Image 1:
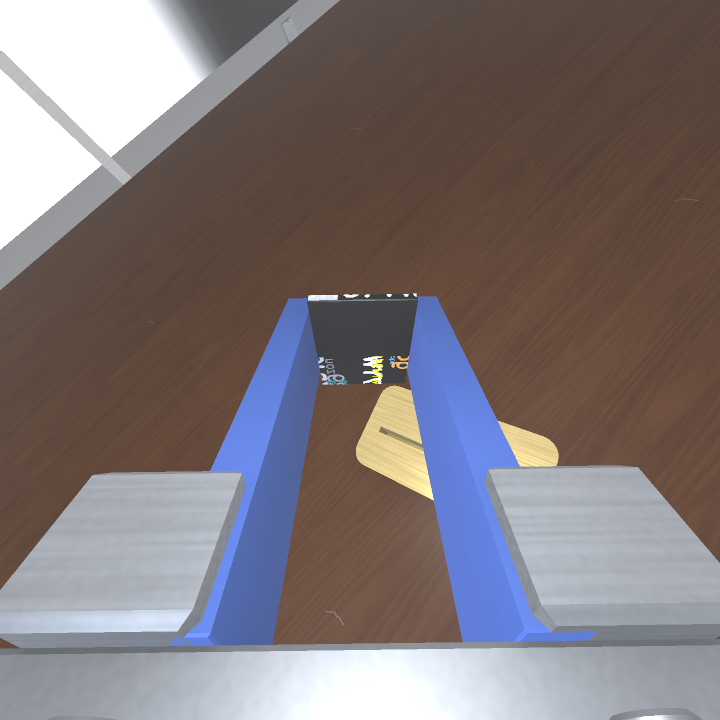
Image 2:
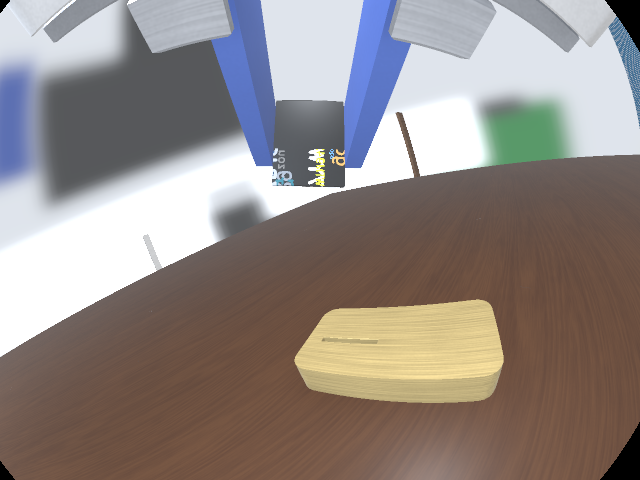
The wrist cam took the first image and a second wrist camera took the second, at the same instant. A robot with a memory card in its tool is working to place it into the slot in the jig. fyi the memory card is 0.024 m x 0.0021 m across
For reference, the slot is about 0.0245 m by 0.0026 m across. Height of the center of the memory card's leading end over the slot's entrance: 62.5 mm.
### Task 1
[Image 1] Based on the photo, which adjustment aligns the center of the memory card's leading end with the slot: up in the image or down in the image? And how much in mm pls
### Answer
down, 2.3 mm

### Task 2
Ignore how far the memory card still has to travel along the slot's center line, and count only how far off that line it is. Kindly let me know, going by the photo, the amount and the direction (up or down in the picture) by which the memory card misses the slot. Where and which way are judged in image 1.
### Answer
Up, 2.3 mm

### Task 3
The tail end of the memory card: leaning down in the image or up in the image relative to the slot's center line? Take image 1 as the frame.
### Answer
up

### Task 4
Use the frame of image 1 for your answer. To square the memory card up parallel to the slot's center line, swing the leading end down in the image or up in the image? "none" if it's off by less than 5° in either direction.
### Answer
up

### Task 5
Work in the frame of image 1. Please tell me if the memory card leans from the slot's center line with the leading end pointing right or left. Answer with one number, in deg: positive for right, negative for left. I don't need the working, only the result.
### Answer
-18.1

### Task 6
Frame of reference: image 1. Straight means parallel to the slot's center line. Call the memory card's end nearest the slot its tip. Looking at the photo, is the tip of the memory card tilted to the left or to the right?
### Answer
To the left.

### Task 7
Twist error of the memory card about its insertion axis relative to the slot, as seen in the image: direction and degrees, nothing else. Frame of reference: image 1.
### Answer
counterclockwise 29.8°

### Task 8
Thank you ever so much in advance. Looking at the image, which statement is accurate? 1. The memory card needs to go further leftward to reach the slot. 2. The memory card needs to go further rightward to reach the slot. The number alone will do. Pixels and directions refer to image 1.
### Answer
1

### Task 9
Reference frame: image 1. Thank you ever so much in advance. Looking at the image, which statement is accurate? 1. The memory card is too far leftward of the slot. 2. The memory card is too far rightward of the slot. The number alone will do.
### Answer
2
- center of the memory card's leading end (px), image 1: (363, 381)
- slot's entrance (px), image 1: (402, 438)
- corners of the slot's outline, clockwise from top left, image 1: (381, 426), (429, 446), (426, 452), (378, 431)
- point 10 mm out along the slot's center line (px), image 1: (397, 433)
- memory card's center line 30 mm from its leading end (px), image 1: (362, 304)
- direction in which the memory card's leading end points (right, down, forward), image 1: [0.01, 0.63, 0.77]
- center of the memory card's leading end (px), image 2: (308, 186)
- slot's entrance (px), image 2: (348, 340)
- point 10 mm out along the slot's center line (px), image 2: (342, 322)
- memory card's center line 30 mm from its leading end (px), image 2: (309, 105)
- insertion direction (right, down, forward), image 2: [0.30, 0.92, 0.23]
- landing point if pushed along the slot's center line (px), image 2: (353, 335)
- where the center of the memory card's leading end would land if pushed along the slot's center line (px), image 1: (407, 433)

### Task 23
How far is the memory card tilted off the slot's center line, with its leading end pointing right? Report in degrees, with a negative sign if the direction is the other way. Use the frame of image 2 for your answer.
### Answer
-18.6

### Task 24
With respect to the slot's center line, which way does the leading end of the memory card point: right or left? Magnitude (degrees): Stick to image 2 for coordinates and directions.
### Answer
left, 18.6°

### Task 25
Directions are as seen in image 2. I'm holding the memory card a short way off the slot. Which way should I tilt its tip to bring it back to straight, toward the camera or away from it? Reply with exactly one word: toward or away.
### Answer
away

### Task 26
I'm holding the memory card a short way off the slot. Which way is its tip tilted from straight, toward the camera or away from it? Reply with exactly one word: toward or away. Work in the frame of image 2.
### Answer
toward
